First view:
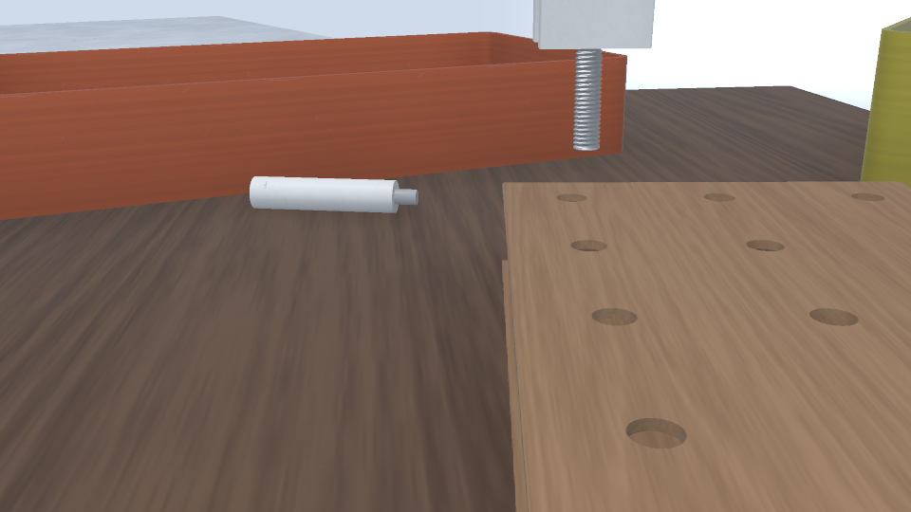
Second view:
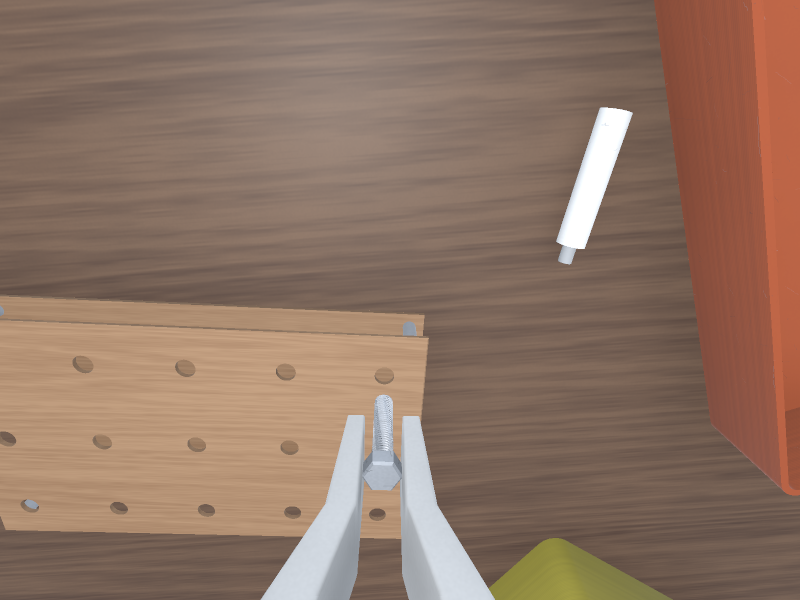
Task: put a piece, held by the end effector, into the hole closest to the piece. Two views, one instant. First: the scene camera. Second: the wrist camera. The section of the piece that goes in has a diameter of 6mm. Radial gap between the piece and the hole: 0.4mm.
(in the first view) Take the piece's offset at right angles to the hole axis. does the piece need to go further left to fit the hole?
yes
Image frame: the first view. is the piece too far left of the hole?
no
